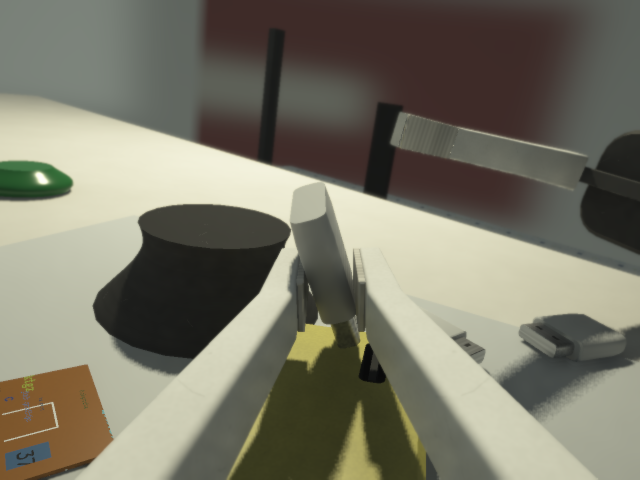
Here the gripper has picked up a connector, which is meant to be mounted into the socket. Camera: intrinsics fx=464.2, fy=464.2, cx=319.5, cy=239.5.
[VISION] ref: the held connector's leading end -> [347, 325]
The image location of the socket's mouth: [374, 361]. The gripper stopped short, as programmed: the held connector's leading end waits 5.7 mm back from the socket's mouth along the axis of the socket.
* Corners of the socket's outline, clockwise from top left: [366, 341], [389, 345], [384, 384], [357, 380]
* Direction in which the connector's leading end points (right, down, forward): [0.27, 0.86, 0.43]
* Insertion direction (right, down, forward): [-0.05, 0.96, 0.29]
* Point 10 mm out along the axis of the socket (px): [377, 328]
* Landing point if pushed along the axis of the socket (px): [346, 343]
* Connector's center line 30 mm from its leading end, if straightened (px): [354, 224]
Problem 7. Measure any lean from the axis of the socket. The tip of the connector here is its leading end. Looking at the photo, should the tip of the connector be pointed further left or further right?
It should be pointed further left.
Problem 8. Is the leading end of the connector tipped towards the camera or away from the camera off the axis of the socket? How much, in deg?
Away, 12°
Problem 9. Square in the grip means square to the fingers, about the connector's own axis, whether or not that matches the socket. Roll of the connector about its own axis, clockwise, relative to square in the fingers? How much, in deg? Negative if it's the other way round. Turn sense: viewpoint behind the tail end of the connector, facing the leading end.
-1
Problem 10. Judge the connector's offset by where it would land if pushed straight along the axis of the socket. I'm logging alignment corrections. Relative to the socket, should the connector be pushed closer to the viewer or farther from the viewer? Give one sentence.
It should be pushed closer to the viewer.
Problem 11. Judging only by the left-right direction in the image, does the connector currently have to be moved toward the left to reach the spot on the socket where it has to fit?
No
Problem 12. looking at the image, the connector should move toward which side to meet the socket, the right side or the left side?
the right side
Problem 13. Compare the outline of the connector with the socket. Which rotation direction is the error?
Counterclockwise
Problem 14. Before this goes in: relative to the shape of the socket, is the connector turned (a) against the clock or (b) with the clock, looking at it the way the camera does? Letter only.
a
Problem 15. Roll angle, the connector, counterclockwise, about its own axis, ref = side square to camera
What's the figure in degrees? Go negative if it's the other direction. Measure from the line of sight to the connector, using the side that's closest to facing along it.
-7
